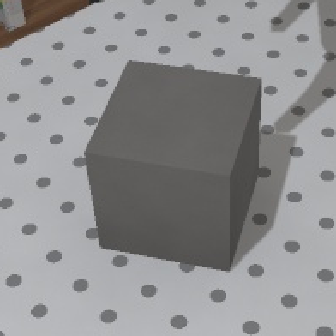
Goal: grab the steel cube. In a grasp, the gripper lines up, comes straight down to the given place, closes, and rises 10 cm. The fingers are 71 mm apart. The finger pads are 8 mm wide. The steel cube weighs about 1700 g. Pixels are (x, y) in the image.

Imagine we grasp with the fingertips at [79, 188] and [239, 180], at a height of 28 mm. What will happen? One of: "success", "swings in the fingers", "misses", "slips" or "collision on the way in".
collision on the way in
